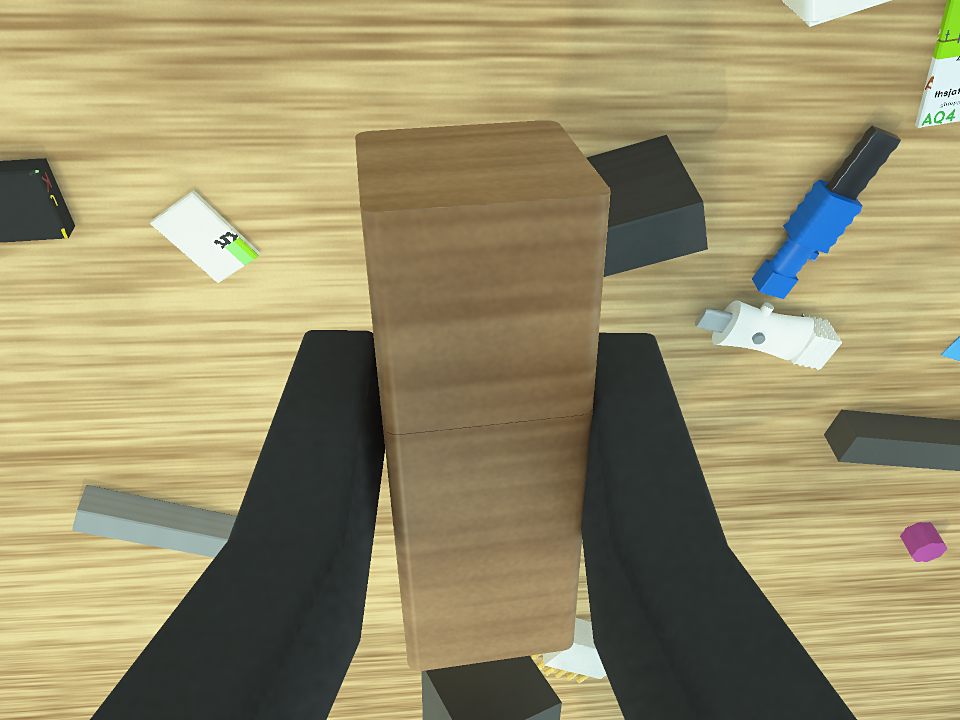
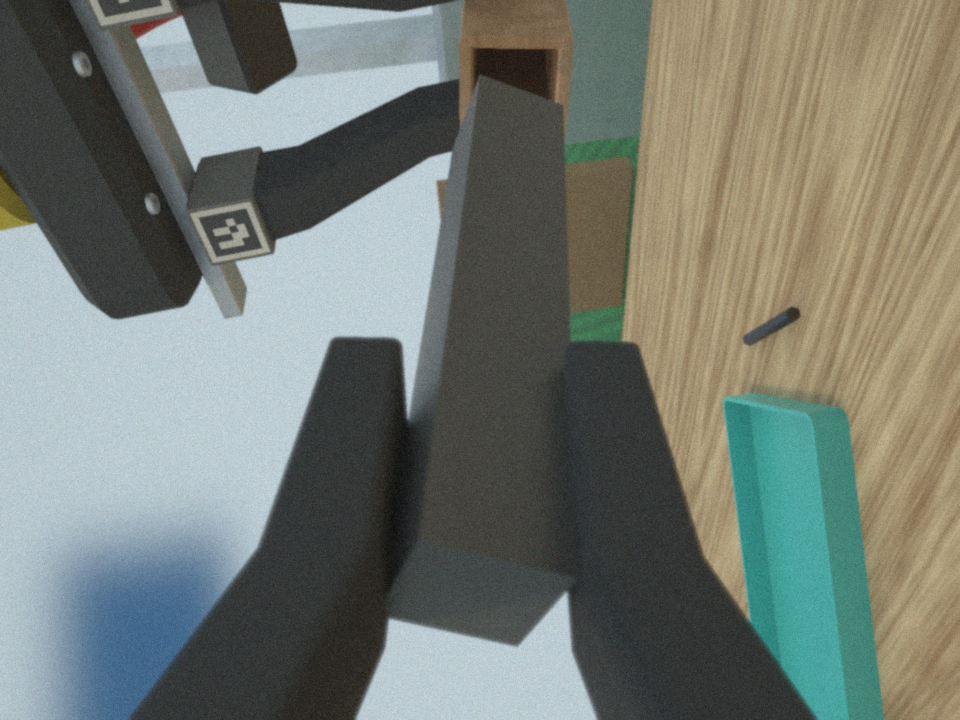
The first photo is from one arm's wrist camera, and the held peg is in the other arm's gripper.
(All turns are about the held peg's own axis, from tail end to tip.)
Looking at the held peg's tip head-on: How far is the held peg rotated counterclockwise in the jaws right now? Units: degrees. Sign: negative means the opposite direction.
19

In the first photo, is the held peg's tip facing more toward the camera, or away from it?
Toward

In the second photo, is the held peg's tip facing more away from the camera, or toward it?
Away

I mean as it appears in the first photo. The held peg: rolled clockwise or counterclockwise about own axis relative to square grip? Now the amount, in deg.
19° counterclockwise

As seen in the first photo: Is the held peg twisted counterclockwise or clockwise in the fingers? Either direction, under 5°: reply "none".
Counterclockwise
